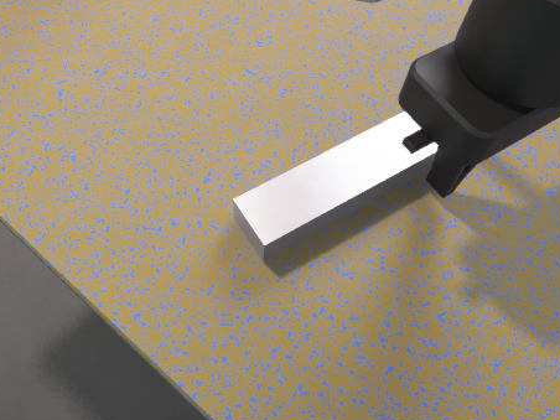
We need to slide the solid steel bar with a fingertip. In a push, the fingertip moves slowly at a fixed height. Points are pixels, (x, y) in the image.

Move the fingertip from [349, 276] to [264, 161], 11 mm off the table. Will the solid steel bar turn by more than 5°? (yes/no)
yes
